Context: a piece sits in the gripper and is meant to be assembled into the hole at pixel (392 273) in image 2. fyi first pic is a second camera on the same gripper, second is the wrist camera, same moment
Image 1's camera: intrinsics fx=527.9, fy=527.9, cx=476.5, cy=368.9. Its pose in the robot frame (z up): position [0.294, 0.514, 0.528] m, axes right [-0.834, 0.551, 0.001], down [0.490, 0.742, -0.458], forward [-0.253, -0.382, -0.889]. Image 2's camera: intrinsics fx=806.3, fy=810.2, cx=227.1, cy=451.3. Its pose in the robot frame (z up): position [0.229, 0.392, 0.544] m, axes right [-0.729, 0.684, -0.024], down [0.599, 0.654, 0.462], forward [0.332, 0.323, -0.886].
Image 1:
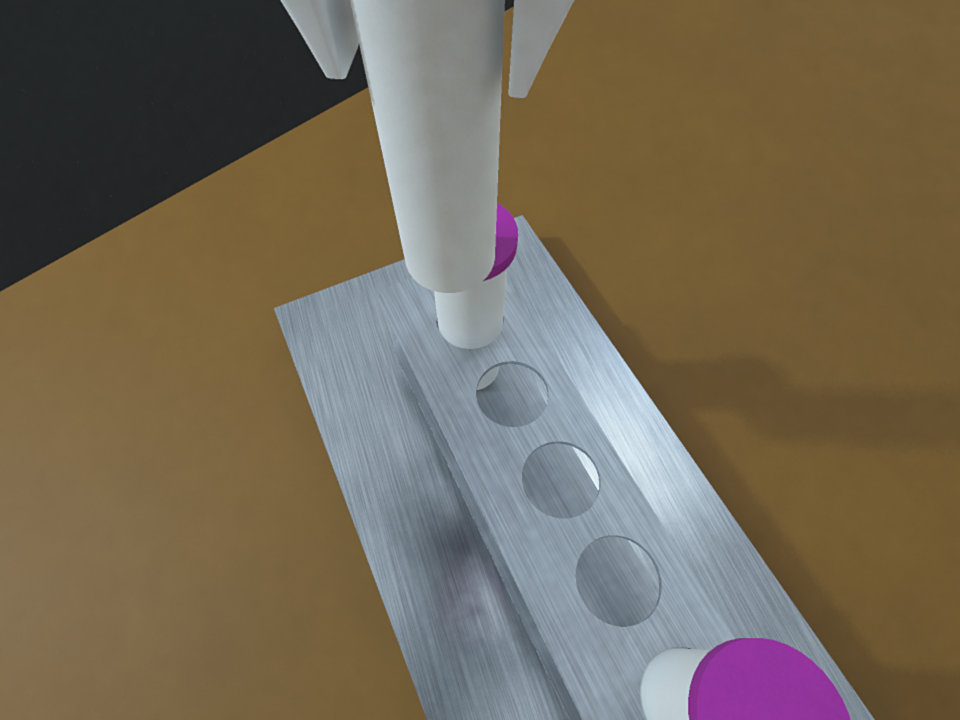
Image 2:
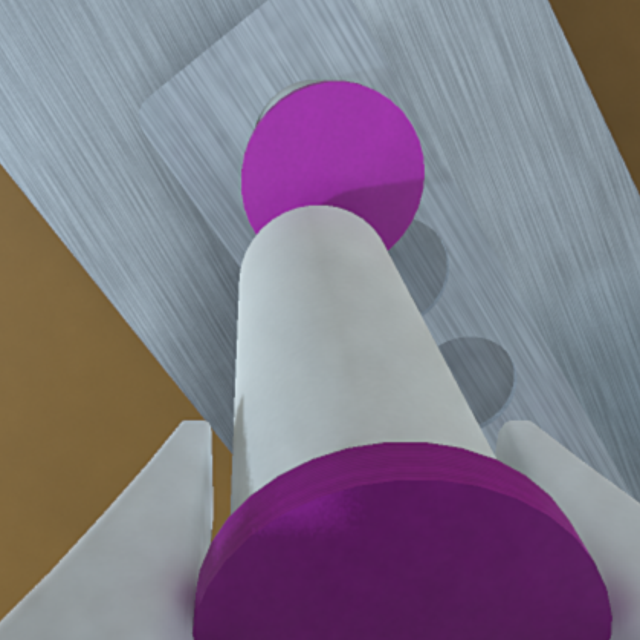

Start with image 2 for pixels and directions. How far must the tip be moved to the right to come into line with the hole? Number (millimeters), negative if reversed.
23
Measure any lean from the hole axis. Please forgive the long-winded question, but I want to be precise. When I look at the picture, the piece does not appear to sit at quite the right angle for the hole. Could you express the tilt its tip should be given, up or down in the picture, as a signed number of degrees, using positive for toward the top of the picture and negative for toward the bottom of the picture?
-2°
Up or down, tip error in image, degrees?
Up 2°
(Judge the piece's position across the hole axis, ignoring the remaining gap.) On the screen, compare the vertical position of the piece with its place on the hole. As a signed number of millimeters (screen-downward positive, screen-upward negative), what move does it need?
+14 mm
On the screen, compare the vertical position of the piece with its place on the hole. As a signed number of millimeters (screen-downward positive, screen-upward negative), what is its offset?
-14 mm
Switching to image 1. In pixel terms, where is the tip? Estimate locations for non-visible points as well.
[450, 257]
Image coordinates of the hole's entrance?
[512, 393]
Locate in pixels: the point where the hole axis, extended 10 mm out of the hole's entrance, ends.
[514, 381]
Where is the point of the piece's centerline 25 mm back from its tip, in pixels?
[444, 194]
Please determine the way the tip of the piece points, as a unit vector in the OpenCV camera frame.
[0.01, 0.43, 0.90]
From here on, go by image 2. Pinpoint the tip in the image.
[314, 280]
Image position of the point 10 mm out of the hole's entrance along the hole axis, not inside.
[399, 285]
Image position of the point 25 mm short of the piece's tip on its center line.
[326, 335]
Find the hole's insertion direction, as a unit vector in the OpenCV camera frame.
[0.02, -0.46, 0.89]
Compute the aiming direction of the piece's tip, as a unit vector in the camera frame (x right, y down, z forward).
[0.03, -0.49, 0.87]
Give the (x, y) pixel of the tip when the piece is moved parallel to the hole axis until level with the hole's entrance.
[297, 214]
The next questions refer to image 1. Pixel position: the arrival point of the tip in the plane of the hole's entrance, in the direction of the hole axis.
[456, 351]
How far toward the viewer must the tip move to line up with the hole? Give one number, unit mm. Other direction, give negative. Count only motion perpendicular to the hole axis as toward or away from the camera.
17
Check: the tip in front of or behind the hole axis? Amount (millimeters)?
Behind, 17 mm
